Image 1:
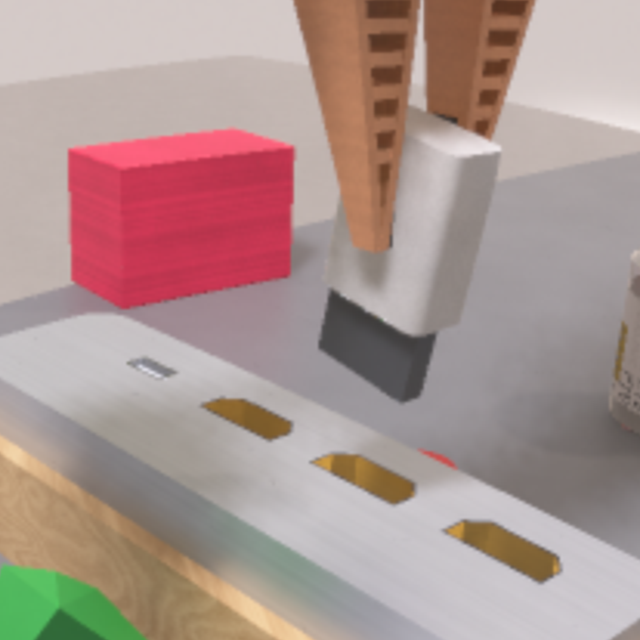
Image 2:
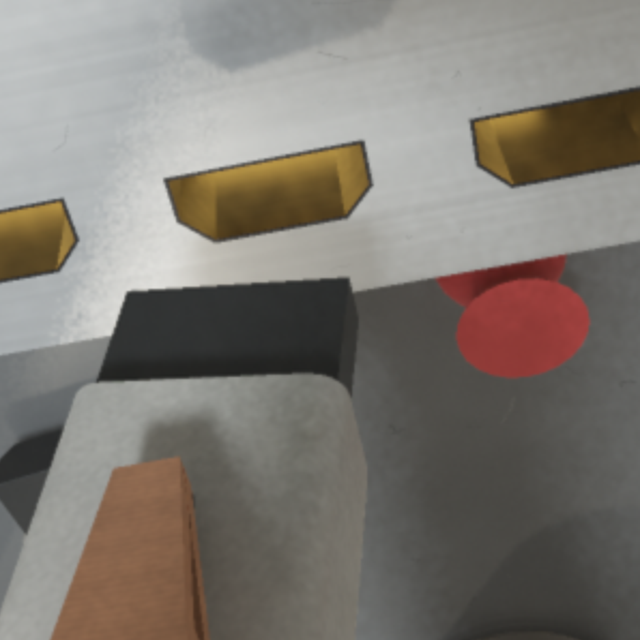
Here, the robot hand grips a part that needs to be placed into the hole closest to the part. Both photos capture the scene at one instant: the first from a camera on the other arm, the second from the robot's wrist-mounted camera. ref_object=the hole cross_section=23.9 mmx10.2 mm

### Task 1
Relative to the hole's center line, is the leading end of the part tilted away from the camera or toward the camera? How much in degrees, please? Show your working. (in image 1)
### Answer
If it were straight, the part would be seen about 68° from end-on
It's seen about 61° from end-on
Its rear end leans 68 - 61 = 7° toward the camera, so its leading end points away from the camera
Answer: 7 deg away
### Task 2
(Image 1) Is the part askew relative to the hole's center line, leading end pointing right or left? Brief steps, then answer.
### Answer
Leading end at (374, 370)
50 mm back along its center line: (427, 134)
If it were straight, that would be at (391, 122)
The difference has a component of 36.2 px right
At about 5.49 px/mm, that's 36.2 / 5.49 = 6.6 mm
Its rear end leans asin(6.6 / 50) = 8° that way, so its leading end points left
Answer: Left
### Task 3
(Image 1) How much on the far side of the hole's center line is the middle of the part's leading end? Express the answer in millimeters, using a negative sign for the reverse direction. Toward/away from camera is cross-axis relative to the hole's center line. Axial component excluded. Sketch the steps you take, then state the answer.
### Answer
Image 1: leading end at (374, 370), hole at (368, 475)
Image 2: leading end at (245, 317), hole at (271, 195)
Let g be the gap along the axis, d the offset away from image 1's camera, and s the offset to the right in image 1
s ≈ -0.6 mm
In image 1 it looks 20.9 mm out along the axis: 0.89 g + 0.46 d = 20.9
In image 2 it looks -3.7 mm across the axis (right is positive): 0.75 d - 0.66 s = -3.7
Solving: g = 26.3 mm, d = -5.5 mm
Answer: -5.5
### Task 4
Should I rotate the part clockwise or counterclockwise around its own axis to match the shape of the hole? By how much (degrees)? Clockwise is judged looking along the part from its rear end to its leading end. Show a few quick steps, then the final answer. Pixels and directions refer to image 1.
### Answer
Across its leading end, its midline runs from (334, 343) to (417, 399)
Matched to the hole, that would run from (334, 343) to (417, 399)
So it's rolled about 0°
Answer: 0 deg
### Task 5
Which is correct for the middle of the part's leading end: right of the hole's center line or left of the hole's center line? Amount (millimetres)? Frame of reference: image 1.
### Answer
0.6 mm left
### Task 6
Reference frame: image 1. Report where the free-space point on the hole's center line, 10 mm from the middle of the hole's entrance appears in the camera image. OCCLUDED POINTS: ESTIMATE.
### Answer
(372, 433)
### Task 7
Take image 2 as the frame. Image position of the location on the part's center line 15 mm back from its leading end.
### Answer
(222, 429)
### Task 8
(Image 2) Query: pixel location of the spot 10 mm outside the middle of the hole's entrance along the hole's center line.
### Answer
(275, 246)
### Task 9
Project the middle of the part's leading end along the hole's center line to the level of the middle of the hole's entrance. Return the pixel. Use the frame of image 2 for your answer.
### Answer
(240, 171)
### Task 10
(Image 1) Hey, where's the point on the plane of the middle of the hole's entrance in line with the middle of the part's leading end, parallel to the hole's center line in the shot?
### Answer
(364, 487)
